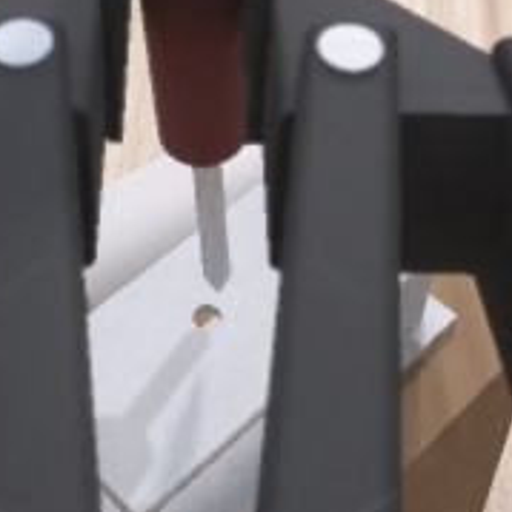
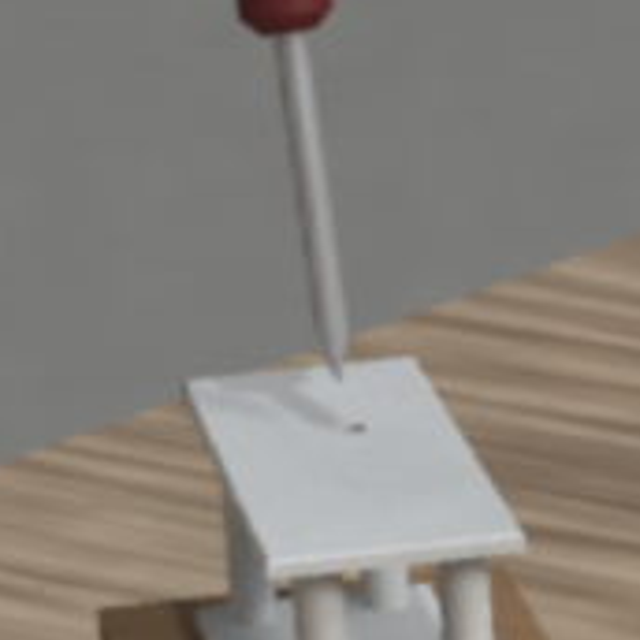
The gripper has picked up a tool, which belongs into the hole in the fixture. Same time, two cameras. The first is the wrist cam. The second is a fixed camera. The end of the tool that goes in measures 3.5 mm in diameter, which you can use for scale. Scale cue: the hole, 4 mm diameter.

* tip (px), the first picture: (218, 290)
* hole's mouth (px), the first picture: (207, 317)
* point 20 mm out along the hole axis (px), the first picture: (213, 220)
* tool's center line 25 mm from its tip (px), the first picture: (209, 191)
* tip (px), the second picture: (338, 382)
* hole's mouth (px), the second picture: (346, 429)
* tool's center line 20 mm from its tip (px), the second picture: (311, 190)
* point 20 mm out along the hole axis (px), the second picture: (334, 241)
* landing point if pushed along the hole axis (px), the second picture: (342, 432)
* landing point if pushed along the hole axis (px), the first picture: (216, 315)
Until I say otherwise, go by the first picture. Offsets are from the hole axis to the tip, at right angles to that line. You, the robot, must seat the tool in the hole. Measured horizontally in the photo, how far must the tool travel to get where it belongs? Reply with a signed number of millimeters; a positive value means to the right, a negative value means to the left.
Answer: -1.2 mm
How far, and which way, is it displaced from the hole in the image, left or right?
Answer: 1.2 mm right
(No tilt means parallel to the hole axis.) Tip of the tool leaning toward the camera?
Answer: No
